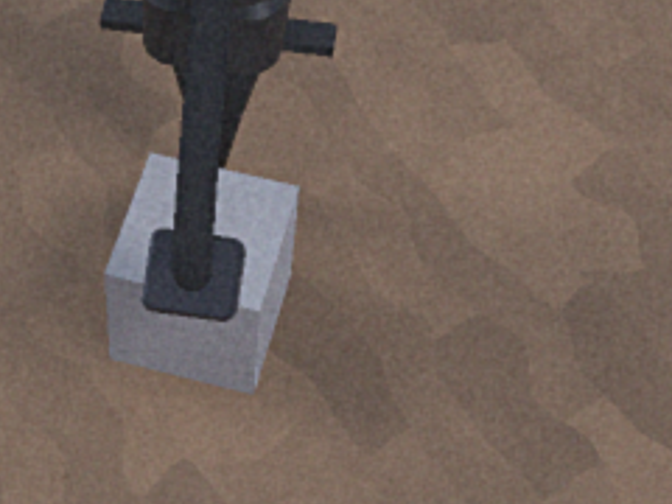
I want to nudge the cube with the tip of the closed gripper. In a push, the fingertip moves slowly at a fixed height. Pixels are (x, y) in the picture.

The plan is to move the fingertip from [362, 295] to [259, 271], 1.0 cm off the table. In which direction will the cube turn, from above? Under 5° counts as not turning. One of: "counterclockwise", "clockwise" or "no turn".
counterclockwise
